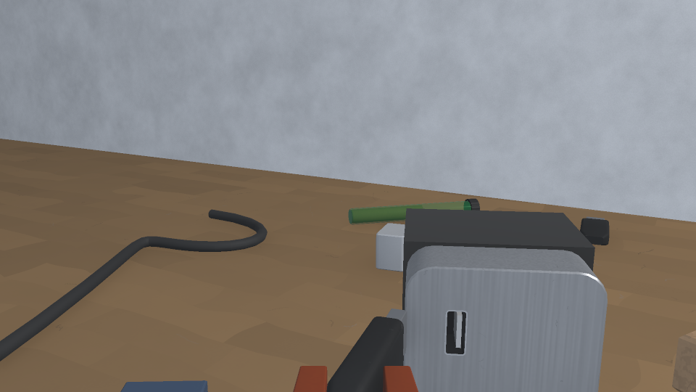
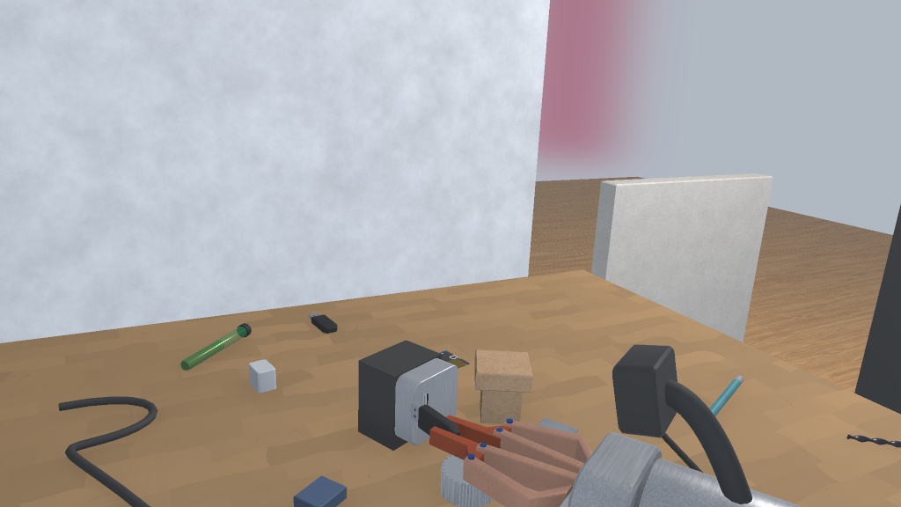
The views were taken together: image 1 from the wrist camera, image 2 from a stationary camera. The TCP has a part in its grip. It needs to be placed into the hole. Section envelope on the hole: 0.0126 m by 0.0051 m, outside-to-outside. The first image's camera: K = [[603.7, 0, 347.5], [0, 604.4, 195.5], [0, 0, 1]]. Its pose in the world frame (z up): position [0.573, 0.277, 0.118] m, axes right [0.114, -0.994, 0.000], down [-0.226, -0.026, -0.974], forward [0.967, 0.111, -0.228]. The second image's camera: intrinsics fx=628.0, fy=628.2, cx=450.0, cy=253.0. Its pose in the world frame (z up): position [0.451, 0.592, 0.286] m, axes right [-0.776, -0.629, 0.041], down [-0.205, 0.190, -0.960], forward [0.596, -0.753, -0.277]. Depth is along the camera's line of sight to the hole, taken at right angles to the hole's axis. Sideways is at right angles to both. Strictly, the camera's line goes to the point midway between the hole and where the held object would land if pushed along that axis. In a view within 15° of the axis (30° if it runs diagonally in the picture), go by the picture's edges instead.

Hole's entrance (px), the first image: [455, 332]
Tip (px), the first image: [398, 329]
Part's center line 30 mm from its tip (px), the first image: [367, 383]
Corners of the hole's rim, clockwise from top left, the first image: [447, 311], [466, 312], [464, 354], [445, 353]
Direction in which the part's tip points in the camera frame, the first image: [0.32, -0.21, 0.93]
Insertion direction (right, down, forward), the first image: [0.11, -0.23, 0.97]
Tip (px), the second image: [412, 409]
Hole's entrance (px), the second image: [426, 401]
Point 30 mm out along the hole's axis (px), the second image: [456, 415]
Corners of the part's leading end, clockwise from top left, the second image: [410, 402], [415, 400], [415, 415], [410, 417]
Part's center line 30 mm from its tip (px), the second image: [437, 426]
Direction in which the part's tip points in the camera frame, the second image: [-0.63, -0.23, 0.74]
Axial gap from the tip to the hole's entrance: 1 mm
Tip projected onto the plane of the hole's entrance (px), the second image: [412, 408]
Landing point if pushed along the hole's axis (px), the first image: [398, 328]
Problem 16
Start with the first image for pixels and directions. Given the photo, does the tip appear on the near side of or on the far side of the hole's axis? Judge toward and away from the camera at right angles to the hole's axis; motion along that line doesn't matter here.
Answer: Near side
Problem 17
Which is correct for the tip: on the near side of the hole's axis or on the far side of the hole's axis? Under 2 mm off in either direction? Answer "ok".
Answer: ok
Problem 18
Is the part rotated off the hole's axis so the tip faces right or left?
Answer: Right
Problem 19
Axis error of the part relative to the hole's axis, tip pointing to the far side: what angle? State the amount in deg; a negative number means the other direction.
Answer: 1
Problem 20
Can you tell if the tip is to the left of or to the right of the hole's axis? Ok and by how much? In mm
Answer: Left, 16 mm
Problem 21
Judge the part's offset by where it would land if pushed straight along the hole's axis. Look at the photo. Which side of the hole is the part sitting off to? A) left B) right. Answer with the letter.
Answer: A
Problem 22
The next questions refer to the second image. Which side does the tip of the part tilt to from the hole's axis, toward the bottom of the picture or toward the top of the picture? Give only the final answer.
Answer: Up
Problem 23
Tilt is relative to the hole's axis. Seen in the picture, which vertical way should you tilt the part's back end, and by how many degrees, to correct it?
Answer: Up, 7°
